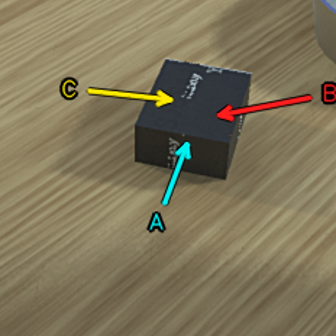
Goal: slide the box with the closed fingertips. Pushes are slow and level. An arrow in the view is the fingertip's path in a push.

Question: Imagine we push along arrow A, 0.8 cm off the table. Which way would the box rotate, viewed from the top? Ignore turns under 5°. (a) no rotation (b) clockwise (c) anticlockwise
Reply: a
